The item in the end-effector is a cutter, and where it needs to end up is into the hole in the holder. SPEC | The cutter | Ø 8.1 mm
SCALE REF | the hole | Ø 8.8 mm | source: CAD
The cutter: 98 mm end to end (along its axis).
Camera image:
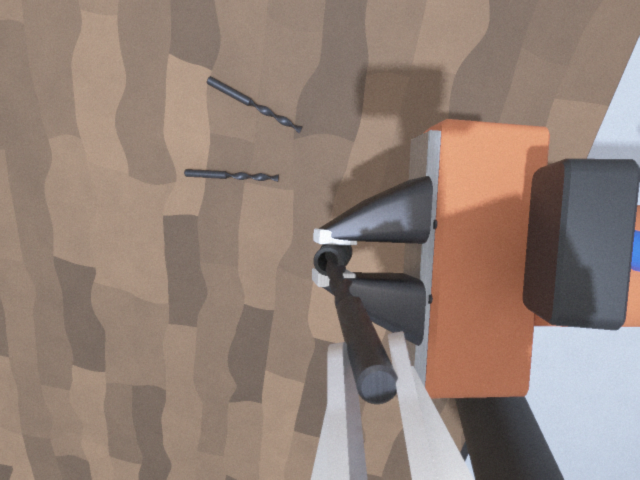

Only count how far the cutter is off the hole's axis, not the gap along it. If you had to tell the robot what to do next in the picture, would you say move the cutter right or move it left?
I'd say move it left.
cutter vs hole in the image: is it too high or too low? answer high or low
low
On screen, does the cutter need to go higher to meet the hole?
Yes
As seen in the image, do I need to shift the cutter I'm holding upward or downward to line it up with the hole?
upward
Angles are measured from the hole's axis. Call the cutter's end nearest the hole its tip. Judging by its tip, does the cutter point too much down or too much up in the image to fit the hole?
up
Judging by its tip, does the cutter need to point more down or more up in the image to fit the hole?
down
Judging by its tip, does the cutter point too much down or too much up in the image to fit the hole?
up
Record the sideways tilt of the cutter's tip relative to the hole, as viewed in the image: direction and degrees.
Left, 11°
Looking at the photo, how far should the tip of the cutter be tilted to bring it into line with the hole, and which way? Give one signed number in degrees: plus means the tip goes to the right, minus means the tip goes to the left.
11°
